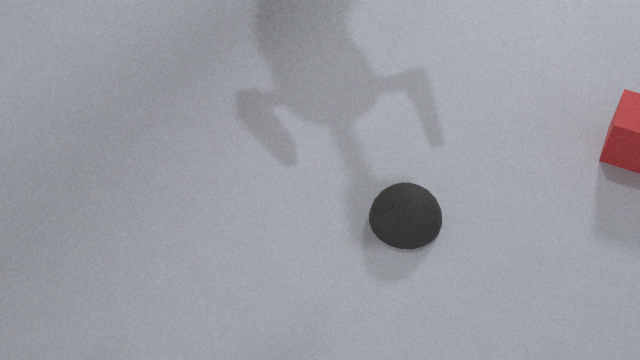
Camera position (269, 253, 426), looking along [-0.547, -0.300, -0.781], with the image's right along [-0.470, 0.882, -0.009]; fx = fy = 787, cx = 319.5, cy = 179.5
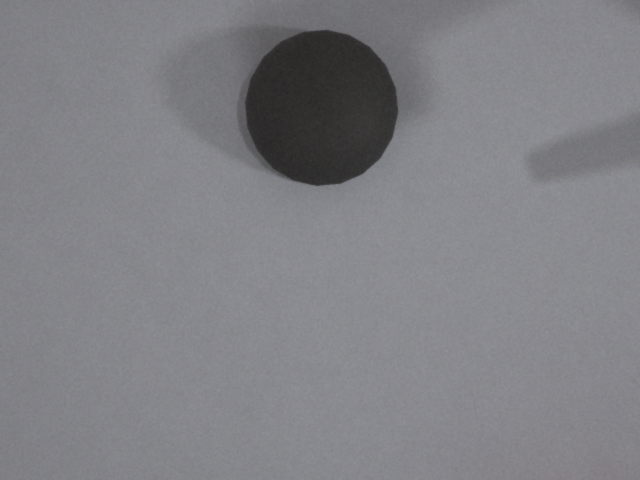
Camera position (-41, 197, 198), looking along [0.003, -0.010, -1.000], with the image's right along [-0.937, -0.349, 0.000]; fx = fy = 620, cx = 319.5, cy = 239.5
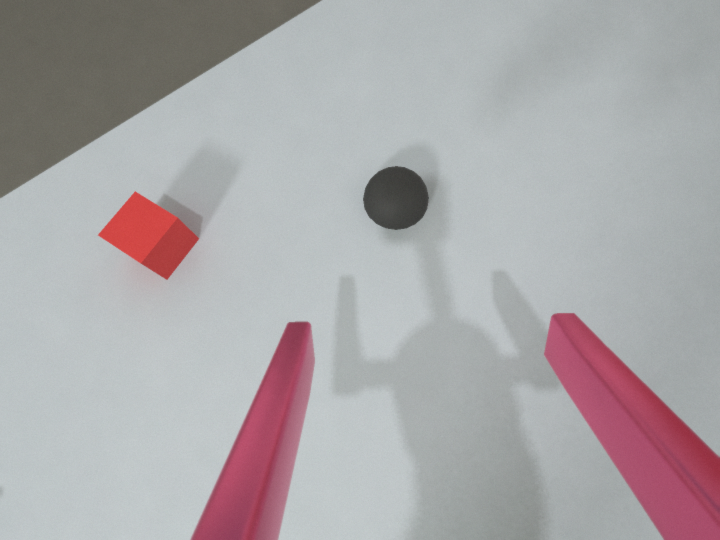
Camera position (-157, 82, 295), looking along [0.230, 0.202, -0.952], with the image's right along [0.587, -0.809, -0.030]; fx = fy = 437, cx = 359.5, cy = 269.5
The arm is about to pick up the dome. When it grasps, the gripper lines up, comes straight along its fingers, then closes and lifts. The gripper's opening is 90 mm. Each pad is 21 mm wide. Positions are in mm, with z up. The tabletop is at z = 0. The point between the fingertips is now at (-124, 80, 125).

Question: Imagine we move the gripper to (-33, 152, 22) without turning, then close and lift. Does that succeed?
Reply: No.

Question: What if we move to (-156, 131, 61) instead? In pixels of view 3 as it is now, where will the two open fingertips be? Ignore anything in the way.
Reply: (217, 353) and (385, 348)

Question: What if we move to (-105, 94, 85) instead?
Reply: (323, 307) and (506, 301)
